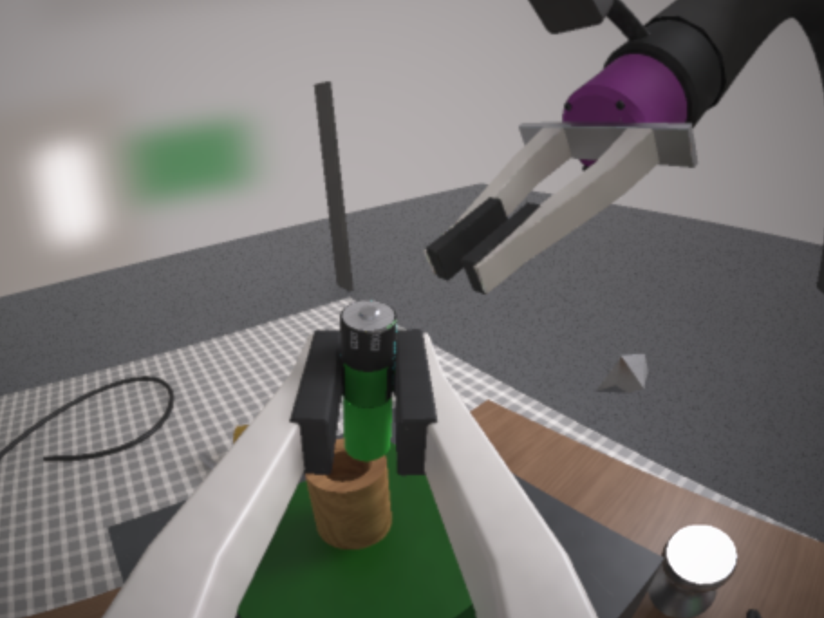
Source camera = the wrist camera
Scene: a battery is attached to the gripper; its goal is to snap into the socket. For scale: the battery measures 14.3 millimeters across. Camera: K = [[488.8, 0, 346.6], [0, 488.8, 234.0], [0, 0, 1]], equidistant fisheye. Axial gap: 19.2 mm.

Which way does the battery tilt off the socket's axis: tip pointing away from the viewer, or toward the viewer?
away

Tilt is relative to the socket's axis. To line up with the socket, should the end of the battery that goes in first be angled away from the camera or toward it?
toward

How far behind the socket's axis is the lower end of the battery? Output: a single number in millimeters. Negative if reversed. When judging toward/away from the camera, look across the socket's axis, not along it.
-13.6

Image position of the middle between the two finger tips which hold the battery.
[368, 354]

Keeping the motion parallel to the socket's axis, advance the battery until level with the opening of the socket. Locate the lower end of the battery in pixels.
[371, 486]

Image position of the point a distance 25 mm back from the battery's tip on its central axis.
[367, 387]

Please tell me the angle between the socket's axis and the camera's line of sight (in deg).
48°

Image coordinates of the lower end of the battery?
[367, 444]

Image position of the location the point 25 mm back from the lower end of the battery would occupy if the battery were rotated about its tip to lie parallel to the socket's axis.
[359, 378]

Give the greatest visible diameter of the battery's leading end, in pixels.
46 px

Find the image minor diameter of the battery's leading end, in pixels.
34 px

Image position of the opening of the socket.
[345, 463]

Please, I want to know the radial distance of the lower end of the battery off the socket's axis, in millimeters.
15.8 mm
